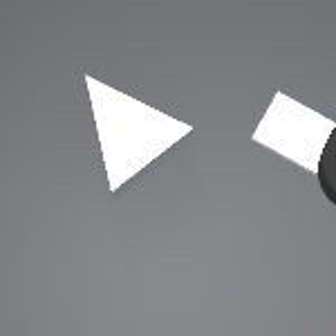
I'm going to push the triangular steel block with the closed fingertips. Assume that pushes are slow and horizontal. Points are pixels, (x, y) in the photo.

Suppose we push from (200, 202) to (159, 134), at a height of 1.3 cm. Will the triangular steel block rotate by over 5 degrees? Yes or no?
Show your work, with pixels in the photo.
In the photo, it goes mostly up.
The center of mass is at (131, 137).
The push's line passes right of the center of mass.
Pushing up, right of the center of mass, turns it counterclockwise.
Answer: Yes
